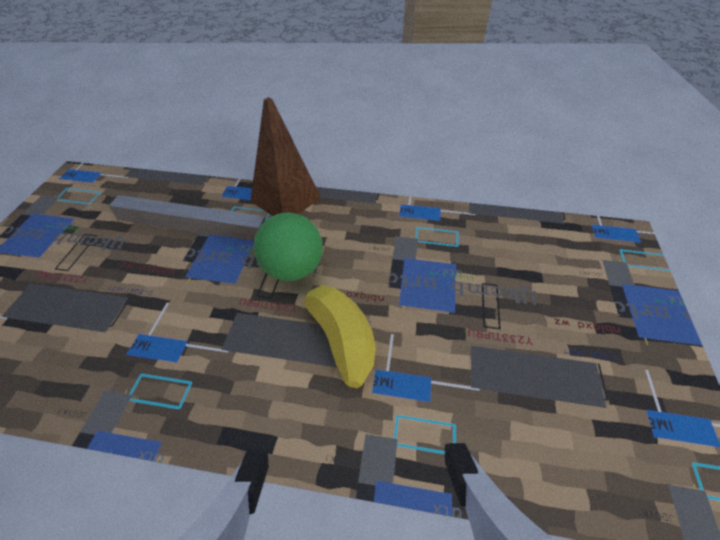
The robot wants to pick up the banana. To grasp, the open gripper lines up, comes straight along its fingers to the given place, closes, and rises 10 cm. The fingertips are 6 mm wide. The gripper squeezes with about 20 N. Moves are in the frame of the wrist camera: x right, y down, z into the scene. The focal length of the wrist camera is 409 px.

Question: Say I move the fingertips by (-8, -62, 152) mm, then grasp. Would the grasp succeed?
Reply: No.
